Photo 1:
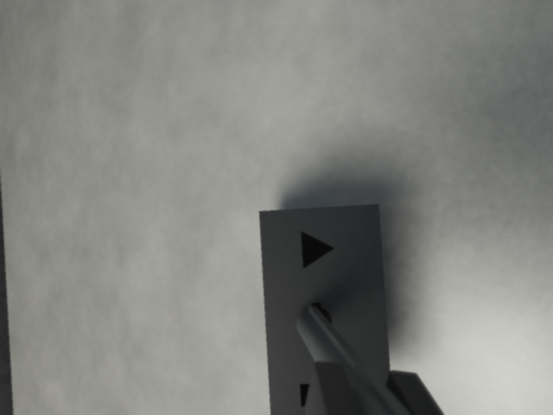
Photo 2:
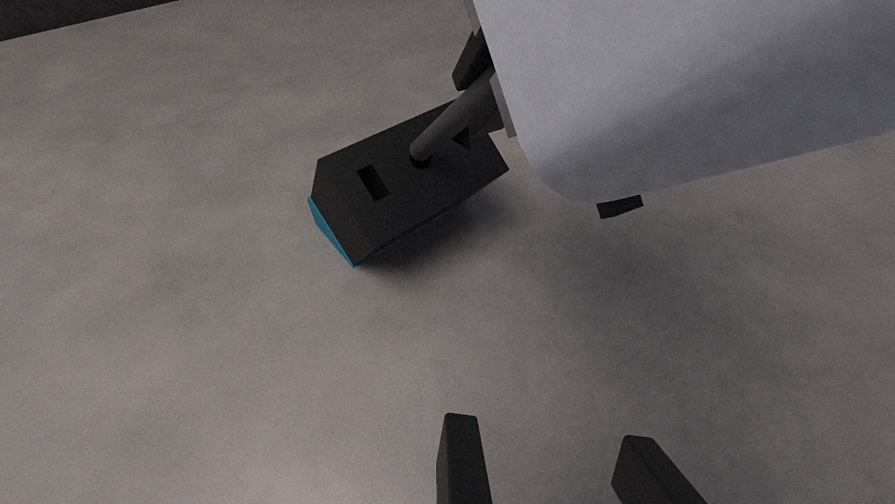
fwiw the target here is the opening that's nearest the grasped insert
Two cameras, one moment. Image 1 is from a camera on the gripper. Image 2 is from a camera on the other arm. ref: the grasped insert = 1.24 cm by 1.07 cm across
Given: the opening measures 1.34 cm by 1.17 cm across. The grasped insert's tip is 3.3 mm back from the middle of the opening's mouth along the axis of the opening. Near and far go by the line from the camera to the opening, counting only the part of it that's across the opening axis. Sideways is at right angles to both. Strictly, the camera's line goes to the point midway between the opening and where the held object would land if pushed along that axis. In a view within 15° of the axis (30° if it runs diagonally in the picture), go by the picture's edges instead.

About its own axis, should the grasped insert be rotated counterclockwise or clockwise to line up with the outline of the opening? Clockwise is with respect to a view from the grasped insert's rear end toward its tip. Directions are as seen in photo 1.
counterclockwise
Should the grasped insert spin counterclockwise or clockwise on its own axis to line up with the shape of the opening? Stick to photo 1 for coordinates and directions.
counterclockwise
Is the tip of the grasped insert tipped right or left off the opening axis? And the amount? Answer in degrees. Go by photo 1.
left, 5 degrees
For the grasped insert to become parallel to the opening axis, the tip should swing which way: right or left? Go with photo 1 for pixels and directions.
right
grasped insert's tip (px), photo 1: (309, 323)
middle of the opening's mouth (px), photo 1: (317, 321)
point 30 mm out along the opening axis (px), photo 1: (329, 348)
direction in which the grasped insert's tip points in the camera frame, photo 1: [-0.09, 0.03, 1.00]
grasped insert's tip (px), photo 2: (419, 150)
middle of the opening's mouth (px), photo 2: (420, 159)
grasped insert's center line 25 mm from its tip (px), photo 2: (439, 133)
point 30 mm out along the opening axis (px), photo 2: (441, 133)
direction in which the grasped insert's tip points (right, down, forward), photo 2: [-0.43, 0.08, 0.90]
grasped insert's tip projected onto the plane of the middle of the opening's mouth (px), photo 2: (417, 153)
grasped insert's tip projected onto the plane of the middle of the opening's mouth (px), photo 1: (309, 321)
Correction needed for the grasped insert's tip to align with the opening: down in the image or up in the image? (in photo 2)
down
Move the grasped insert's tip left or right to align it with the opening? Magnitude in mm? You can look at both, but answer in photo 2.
right, 1.8 mm
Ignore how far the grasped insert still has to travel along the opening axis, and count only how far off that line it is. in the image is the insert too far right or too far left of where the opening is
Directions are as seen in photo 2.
too far left
